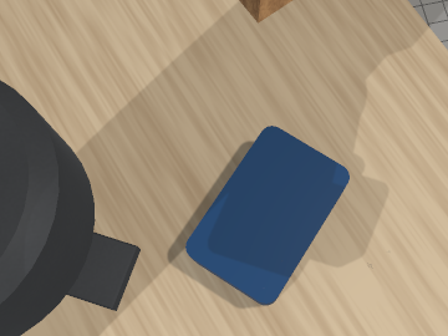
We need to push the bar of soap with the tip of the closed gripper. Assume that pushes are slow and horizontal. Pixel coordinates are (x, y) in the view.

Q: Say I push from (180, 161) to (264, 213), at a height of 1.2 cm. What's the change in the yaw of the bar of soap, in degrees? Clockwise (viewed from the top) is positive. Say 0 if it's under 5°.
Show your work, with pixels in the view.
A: In the view, it goes mostly right.
The center of mass is at (269, 215).
The push's line passes through the center of mass.
Pushing right, through the center of mass, slides it with almost no turn.
Answer: 0
